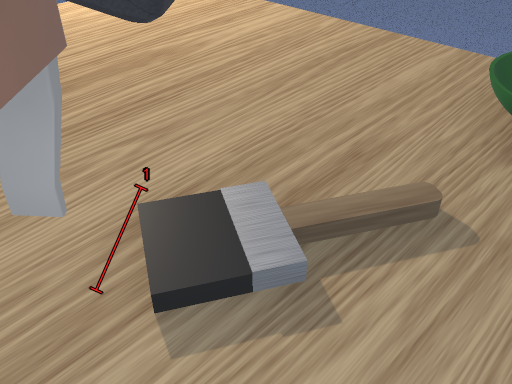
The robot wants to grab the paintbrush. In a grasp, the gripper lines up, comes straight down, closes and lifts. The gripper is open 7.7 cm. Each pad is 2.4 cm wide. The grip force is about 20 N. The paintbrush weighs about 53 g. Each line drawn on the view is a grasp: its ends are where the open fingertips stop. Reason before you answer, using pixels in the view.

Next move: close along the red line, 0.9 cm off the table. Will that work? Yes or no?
Open fingertips: [96, 290] and [141, 187]
Way in: clear.
The fingers overlap it by 0.3 cm from their tips.
They meet a corner or a slope.
That's too steep for friction to hold.
Answer: No
